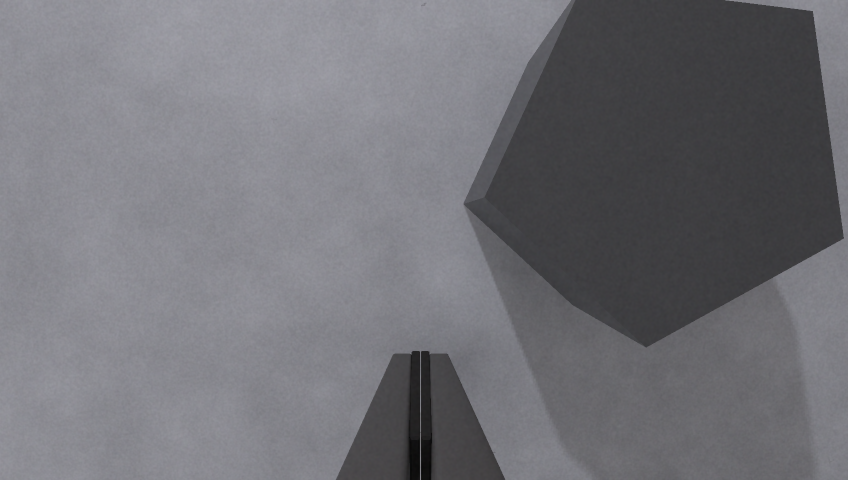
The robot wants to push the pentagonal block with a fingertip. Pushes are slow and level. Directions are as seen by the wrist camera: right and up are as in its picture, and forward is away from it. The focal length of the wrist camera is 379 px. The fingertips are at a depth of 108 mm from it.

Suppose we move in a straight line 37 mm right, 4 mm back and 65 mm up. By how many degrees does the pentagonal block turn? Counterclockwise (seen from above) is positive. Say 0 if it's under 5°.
-24

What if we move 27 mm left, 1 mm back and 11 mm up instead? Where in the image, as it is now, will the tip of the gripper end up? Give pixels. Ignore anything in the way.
(325, 333)
